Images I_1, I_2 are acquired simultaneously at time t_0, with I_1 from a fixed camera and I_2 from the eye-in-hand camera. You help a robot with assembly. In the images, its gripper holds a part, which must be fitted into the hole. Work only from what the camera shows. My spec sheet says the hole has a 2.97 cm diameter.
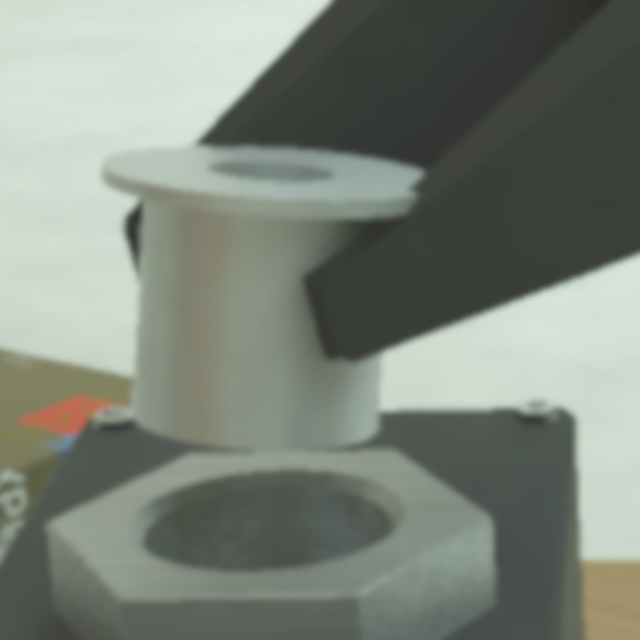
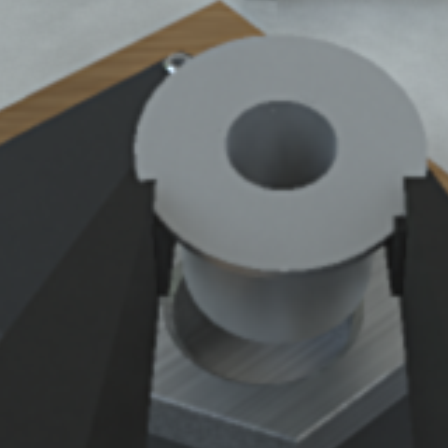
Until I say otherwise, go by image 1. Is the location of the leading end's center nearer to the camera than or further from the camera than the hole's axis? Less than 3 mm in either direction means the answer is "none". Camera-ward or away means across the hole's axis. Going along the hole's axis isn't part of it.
none

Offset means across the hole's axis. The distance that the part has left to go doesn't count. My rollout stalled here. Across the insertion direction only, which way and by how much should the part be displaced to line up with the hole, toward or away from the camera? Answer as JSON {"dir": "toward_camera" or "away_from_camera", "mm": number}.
{"dir": "toward_camera", "mm": 1.9}

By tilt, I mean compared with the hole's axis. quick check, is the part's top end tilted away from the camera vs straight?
yes

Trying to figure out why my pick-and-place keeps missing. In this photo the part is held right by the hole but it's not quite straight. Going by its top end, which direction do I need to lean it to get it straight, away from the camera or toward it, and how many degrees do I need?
Toward the camera, 5°

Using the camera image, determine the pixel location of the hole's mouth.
[267, 518]

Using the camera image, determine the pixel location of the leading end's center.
[255, 419]

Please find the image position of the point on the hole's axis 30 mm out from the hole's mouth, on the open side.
[250, 275]

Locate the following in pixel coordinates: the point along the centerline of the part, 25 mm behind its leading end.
[268, 211]

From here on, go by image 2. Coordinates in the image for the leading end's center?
[277, 259]

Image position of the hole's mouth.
[263, 302]

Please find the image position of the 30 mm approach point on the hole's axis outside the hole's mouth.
[268, 174]

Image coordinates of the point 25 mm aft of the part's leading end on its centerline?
[280, 165]

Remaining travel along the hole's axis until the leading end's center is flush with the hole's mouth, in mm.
11.8 mm

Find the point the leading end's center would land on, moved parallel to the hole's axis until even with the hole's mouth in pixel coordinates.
[274, 306]

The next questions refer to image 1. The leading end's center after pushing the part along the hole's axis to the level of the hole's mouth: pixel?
[261, 512]
